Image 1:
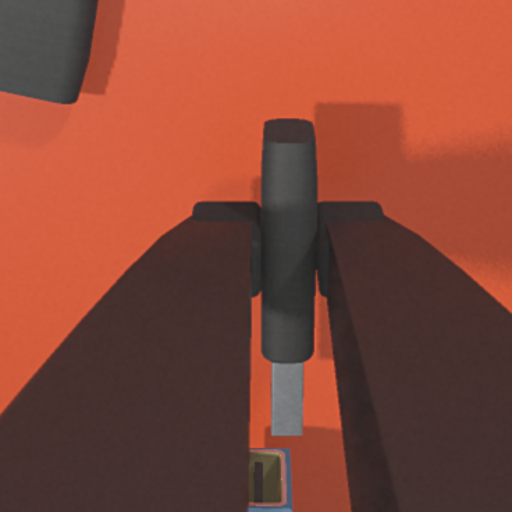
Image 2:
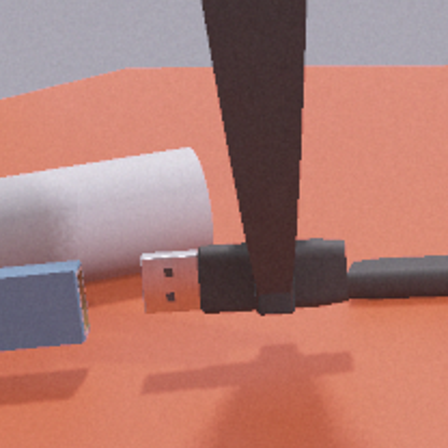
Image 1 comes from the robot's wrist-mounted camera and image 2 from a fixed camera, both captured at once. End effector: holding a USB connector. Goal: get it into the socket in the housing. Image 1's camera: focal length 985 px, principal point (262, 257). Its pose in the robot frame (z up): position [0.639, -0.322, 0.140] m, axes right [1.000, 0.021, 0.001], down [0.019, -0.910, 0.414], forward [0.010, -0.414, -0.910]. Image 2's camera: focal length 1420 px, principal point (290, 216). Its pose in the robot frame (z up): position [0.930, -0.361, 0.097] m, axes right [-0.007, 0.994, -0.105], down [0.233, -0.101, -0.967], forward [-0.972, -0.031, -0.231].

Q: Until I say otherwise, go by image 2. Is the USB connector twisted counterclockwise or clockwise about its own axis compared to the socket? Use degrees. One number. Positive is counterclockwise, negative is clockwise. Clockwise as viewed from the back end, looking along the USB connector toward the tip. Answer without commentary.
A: 0

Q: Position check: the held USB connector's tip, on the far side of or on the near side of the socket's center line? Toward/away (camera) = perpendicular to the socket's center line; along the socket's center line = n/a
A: Near side

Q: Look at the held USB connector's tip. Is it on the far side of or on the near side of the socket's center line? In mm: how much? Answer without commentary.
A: 3.6 mm to the near side

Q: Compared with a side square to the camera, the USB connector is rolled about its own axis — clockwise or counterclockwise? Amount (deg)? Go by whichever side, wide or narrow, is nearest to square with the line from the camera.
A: 16 deg counterclockwise

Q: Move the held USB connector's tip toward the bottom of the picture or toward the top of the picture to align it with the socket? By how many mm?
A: 2.4 mm down

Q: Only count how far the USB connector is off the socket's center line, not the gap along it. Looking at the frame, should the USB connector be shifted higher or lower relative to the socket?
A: Lower

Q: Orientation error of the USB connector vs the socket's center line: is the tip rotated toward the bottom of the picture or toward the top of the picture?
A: Up

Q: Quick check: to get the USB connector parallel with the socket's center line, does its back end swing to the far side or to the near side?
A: Near side

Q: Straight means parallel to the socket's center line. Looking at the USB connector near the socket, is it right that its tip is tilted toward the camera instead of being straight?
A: Yes
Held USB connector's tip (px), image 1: (286, 415)
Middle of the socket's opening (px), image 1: (264, 476)
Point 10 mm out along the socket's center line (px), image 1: (265, 422)
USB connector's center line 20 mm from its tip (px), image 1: (287, 289)
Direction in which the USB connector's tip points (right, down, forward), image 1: [0.00, 0.93, 0.37]
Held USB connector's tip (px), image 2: (143, 283)
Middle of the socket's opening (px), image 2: (83, 301)
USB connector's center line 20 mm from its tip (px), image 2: (238, 277)
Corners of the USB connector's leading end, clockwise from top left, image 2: (141, 253), (146, 308), (144, 314), (139, 258)
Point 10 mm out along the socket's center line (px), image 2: (129, 296)
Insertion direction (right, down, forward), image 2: [-0.99, 0.10, 0.03]
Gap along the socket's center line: 13.6 mm
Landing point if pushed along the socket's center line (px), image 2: (79, 290)
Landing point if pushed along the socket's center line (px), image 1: (283, 490)

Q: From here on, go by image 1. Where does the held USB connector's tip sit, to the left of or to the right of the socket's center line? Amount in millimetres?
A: 2.9 mm right

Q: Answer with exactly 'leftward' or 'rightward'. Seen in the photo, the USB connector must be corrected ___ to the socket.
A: leftward
